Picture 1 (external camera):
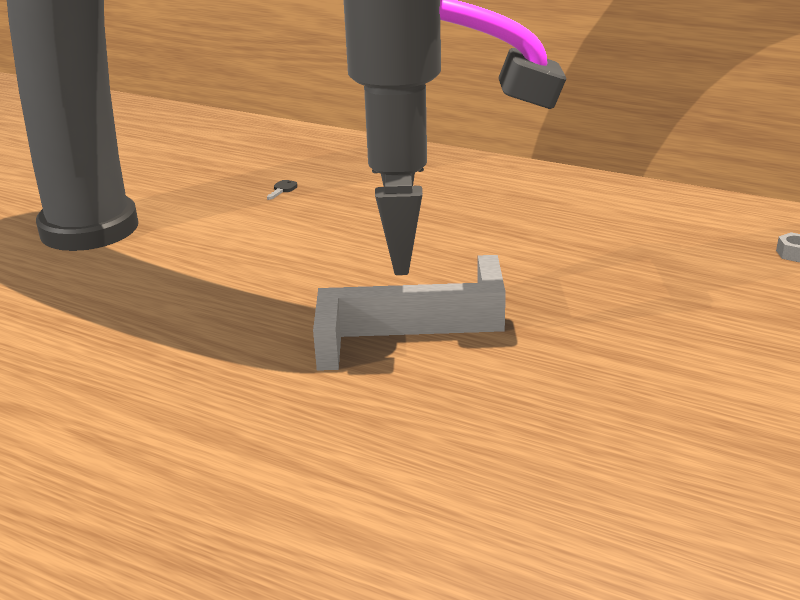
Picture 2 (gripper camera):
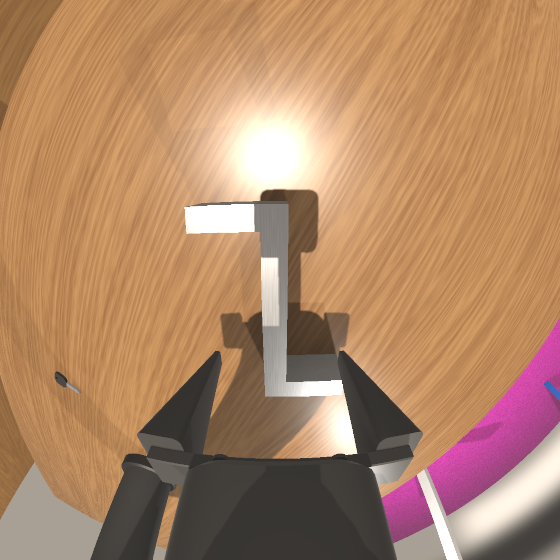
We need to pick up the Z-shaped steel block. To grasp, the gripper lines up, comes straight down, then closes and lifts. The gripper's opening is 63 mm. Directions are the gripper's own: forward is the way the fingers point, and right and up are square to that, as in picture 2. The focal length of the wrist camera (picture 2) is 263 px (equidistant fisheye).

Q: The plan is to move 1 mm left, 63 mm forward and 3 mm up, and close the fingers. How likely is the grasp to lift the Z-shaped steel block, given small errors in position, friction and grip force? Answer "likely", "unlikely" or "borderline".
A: likely

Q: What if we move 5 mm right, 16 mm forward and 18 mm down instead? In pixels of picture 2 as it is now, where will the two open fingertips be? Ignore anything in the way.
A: [236, 365] and [337, 364]

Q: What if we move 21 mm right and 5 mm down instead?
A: [259, 366] and [372, 362]

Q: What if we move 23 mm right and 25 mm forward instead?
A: [266, 334] and [366, 331]

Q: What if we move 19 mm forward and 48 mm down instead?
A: [234, 395] and [325, 394]

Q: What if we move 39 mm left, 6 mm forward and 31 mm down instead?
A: [170, 385] and [267, 391]

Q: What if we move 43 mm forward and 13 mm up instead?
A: [231, 302] and [326, 302]

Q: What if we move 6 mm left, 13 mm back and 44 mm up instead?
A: [192, 290] and [341, 290]

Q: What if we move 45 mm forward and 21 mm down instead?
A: [236, 343] and [323, 343]
